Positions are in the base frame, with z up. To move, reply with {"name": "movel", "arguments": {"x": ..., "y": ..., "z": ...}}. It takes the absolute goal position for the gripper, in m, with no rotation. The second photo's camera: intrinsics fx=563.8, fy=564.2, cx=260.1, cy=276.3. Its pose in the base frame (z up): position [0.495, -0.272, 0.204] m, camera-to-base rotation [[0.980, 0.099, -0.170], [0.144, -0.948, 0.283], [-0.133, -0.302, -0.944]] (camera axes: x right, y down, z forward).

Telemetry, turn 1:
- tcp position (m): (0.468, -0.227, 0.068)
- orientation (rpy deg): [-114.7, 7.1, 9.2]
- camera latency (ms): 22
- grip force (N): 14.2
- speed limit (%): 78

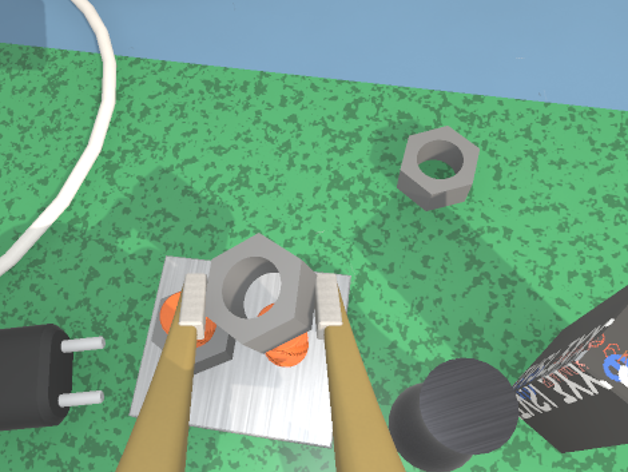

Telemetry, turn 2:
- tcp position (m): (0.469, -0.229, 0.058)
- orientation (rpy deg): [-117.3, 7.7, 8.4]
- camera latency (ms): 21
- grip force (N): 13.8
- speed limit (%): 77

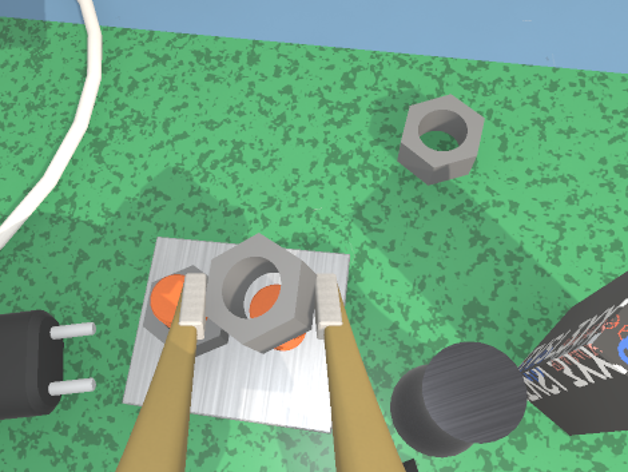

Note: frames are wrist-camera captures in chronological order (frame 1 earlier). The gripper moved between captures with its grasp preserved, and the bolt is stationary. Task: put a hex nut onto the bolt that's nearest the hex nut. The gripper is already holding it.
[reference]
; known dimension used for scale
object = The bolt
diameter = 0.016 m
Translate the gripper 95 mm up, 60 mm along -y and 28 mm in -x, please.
{"name": "movel", "arguments": {"x": 0.441, "y": -0.289, "z": 0.153}}
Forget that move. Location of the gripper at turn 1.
(0.468, -0.227, 0.068)
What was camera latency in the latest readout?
21 ms
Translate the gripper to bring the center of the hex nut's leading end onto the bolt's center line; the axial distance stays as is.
{"name": "movel", "arguments": {"x": 0.469, "y": -0.229, "z": 0.058}}
